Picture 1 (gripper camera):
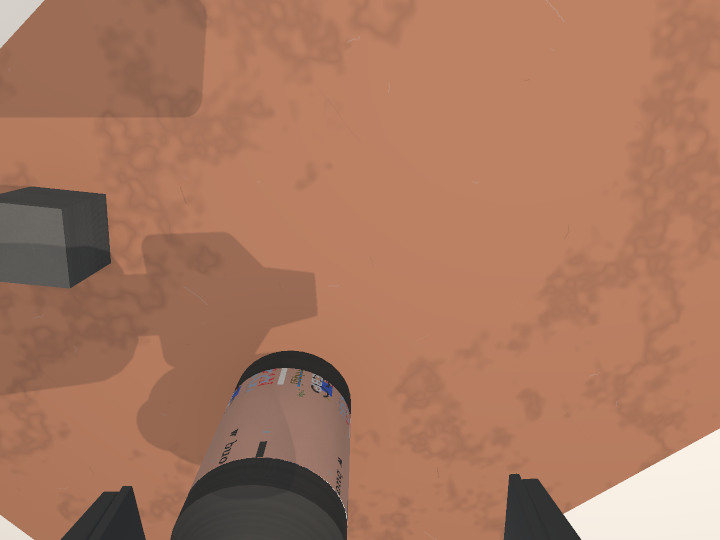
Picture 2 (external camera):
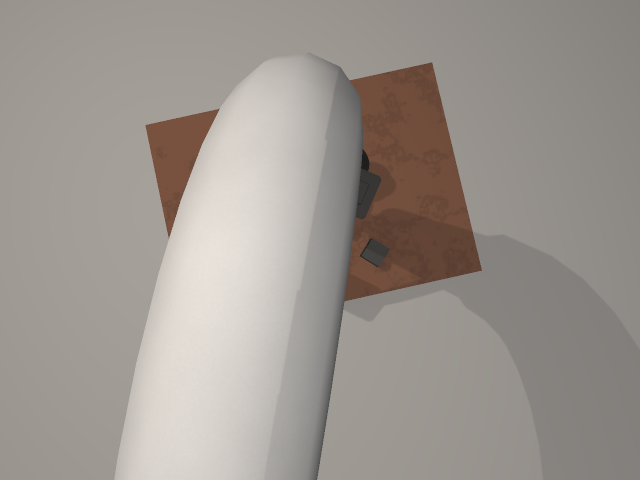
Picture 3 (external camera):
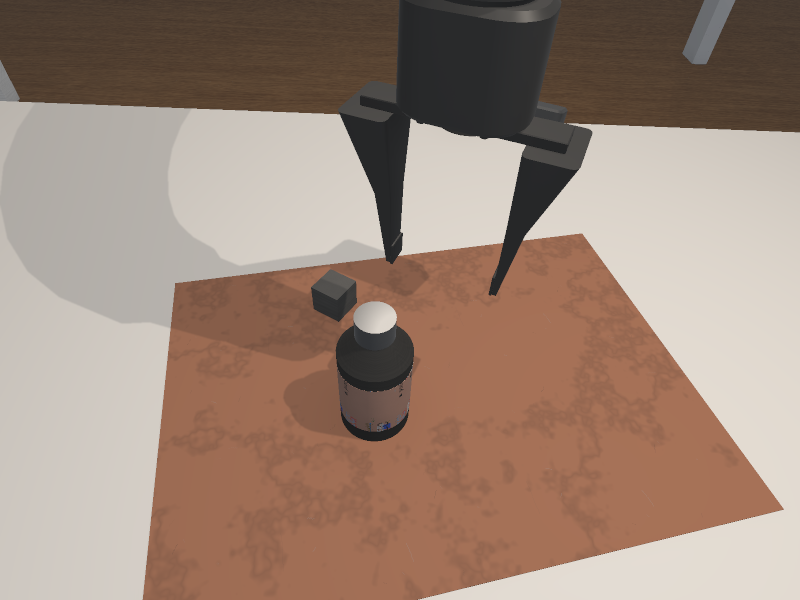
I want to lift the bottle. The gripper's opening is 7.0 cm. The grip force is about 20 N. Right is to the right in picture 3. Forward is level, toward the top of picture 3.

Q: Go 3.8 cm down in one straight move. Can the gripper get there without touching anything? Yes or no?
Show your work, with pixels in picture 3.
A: Path of the gripper's tip: [443, 271] to [438, 308]
Height above the table: 11.6 cm to 7.9 cm
Nothing is in the way.
Answer: Yes
